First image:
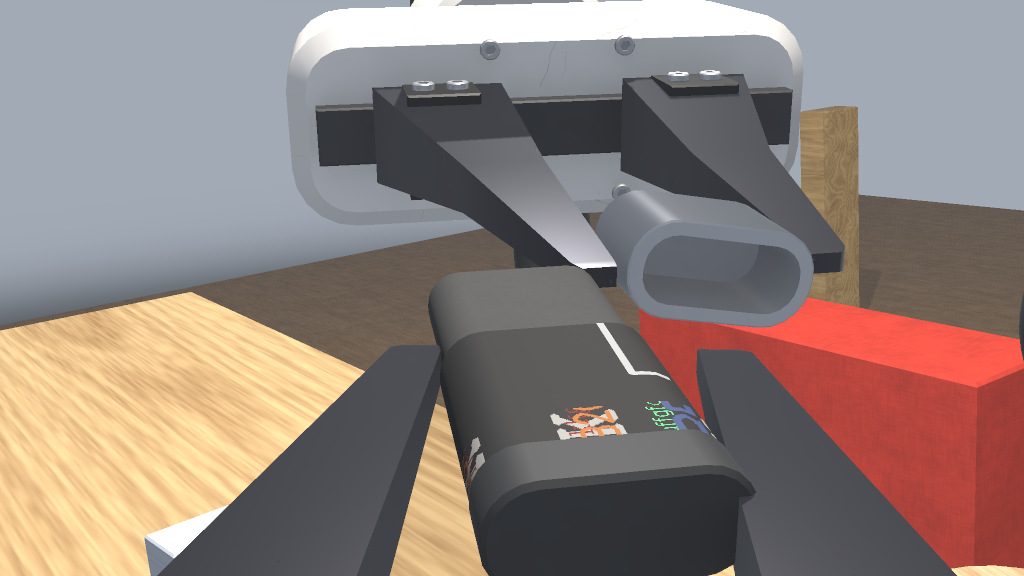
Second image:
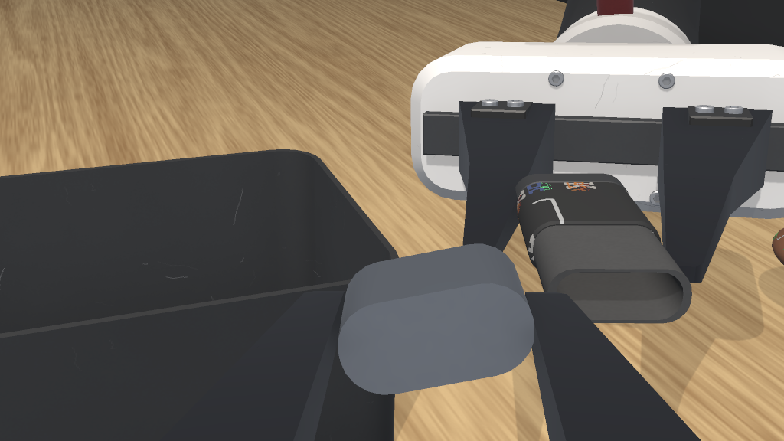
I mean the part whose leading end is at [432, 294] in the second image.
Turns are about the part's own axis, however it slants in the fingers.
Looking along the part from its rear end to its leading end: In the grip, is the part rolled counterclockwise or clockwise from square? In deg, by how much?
Counterclockwise, 11 deg
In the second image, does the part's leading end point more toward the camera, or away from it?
Away
